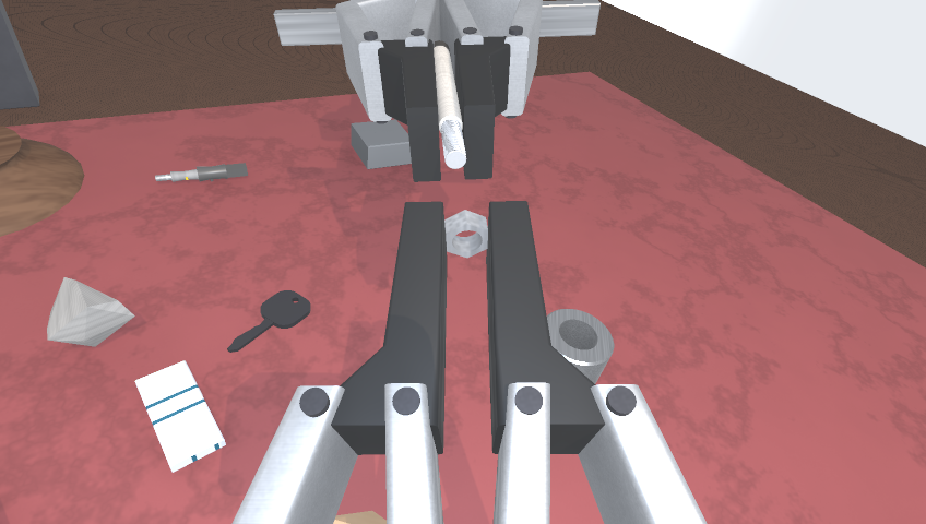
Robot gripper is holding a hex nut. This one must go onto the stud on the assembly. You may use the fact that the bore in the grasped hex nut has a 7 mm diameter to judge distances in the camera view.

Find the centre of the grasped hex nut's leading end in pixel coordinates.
(465, 226)
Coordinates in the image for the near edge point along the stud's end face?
(454, 150)
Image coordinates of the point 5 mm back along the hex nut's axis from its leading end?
(467, 241)
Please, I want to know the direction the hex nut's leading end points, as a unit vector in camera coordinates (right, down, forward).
[-0.09, -0.73, 0.68]
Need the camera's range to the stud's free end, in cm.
13.7 cm
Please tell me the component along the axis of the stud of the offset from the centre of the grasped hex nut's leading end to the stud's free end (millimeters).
24.4 mm
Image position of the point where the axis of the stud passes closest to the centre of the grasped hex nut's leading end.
(464, 218)
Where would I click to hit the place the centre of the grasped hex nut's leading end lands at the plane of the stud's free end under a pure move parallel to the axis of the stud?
(456, 168)
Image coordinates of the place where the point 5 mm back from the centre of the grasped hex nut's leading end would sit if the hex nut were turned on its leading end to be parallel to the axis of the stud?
(467, 240)
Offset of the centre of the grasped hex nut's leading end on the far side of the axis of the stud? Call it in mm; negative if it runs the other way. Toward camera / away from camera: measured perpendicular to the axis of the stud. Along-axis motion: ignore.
+2.5
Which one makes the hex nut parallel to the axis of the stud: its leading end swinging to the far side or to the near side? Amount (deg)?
Far side, 3°
